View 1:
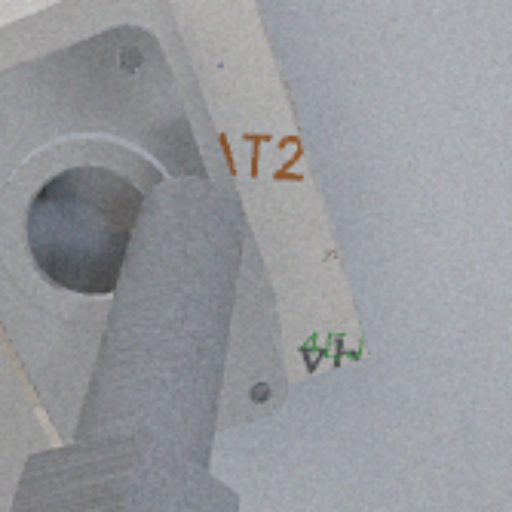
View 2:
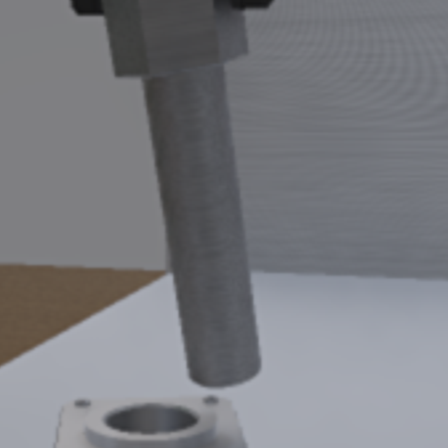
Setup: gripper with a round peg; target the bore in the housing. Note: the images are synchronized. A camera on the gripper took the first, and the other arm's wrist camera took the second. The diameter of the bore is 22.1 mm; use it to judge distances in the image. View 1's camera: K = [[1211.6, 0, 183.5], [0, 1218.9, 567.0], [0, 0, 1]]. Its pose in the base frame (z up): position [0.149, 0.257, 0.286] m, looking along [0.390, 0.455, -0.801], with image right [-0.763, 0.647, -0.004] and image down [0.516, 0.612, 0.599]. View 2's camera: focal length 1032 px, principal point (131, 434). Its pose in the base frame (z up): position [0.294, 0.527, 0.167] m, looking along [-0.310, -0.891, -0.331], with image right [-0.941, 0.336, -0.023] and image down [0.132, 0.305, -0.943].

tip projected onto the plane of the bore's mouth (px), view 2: (225, 416)
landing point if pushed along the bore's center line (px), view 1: (191, 200)
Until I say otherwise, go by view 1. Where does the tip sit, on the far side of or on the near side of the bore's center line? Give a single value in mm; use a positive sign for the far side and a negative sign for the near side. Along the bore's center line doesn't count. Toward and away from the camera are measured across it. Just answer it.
-8
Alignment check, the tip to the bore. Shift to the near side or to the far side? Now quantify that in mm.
8 mm to the far side
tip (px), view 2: (225, 375)
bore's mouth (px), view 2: (150, 418)
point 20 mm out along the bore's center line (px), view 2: (149, 337)
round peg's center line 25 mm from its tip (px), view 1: (172, 309)
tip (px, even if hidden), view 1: (191, 223)
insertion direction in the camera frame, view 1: [0.00, -0.60, 0.80]
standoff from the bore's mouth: 10 mm
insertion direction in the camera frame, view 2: [0.02, 0.94, 0.33]
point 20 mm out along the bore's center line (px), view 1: (83, 284)
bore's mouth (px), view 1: (91, 235)
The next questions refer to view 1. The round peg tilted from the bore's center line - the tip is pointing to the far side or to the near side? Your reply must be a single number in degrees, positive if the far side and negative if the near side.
-8
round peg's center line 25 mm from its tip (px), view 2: (211, 274)
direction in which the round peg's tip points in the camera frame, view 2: [0.17, 0.90, 0.40]
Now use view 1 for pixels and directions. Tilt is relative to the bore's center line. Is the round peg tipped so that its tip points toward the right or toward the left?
Its tip points toward the right.
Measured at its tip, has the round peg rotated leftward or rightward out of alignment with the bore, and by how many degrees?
Rightward, 5°
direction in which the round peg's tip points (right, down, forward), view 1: [0.11, -0.69, 0.71]
